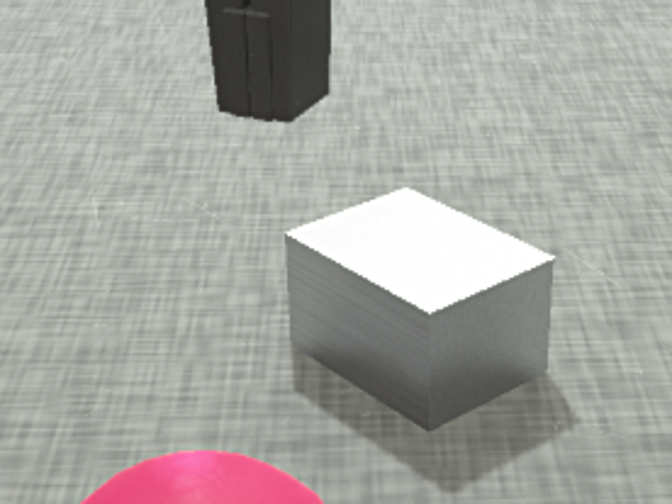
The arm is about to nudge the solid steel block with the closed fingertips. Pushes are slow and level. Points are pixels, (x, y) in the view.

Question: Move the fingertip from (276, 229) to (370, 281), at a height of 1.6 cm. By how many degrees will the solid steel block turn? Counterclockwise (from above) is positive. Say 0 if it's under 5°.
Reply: 0
